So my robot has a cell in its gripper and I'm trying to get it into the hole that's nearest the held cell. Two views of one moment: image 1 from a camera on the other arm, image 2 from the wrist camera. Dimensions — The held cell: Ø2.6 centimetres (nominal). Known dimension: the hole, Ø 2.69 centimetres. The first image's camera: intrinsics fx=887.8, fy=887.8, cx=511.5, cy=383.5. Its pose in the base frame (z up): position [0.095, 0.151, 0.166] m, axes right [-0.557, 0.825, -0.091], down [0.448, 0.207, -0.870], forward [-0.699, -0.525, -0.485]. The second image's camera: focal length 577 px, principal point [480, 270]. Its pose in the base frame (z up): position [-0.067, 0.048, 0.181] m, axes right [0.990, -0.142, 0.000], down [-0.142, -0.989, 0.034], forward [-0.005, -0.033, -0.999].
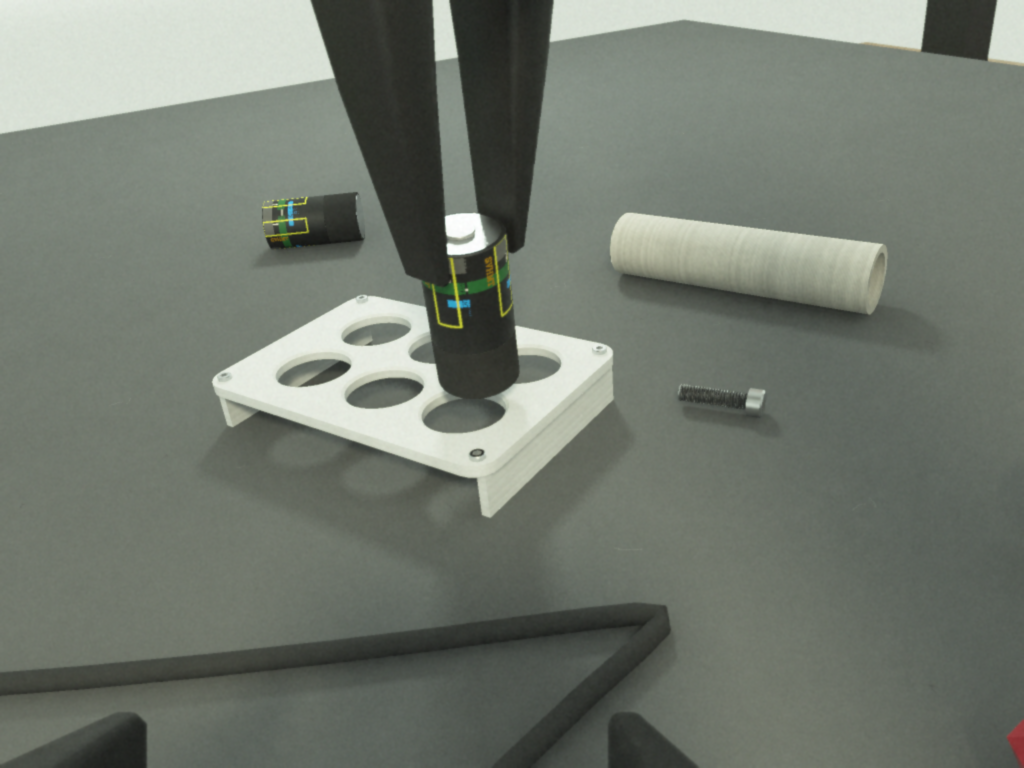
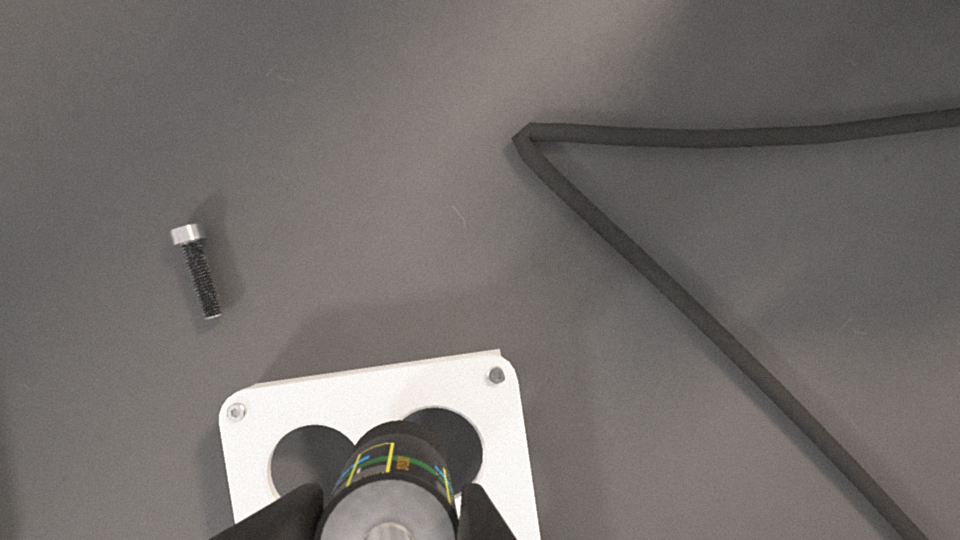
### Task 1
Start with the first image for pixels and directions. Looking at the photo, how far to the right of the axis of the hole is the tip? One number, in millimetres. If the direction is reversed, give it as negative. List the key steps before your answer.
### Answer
Tip at [478, 374], hole at [463, 408]
Gap along the axis ≈ 8.1 mm
Pushed straight in, it lands at [481, 396]
Its miss has a component of 19.6 px to the right
Scale that way ≈ 3.16 px/mm
Offset = 19.6 / 3.16 = 6.2 mm
=> 6.2
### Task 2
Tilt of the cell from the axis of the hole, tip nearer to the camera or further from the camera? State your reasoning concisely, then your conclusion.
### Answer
Tip at [478, 374]
50 mm back along its center line: [459, 233]
If it were straight, that would be at [460, 222]
The difference has a component of 8.7 px nearer to the camera
At about 1.15 px/mm, that's 8.7 / 1.15 = 7.6 mm
Its tail end leans asin(7.6 / 50) = 9° that way, so its tip points further from the camera
=> Further
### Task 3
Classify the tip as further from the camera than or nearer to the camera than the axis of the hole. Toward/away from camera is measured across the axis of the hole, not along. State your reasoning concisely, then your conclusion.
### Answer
The first image: tip at [478, 374], hole at [463, 408]
The second image: tip at [397, 470], hole at [434, 456]
Let g be the gap along the axis, d the offset away from the first image's camera, and s the offset to the right in the first image
s ≈ 6.2 mm
In the first image it looks 10.2 mm out along the axis: 0.86 g + 0.5 d - 0.01 s = 10.2
In the second image it looks 5.2 mm out along the axis: 0.35 g + 0.82 d - 0.46 s = 5.2
Solving: g = 8.3 mm, d = 6.3 mm
=> Further
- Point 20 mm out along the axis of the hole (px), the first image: [455, 352]
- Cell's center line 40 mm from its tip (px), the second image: [390, 527]
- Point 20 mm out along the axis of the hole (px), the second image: [427, 486]
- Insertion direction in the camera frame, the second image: [0.00, -0.03, 1.00]
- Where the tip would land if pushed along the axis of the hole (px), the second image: [401, 459]
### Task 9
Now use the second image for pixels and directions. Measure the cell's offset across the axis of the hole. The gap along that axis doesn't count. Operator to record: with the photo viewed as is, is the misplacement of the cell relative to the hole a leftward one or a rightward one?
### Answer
Leftward
